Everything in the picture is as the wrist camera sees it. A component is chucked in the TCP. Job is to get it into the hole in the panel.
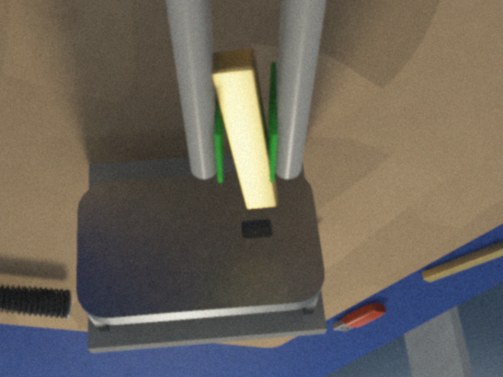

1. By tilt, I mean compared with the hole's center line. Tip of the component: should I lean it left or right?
Left.
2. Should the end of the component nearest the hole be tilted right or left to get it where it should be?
left
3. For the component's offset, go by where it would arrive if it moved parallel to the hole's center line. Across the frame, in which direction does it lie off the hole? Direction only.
right
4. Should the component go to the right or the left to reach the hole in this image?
The left
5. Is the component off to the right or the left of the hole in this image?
The right
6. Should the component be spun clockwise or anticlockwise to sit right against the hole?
anticlockwise
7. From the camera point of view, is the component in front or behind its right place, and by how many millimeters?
In front, 5.4 mm
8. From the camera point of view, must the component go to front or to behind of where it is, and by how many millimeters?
To behind, 5.4 mm
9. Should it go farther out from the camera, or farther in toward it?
Farther out from the camera, 5.4 mm.
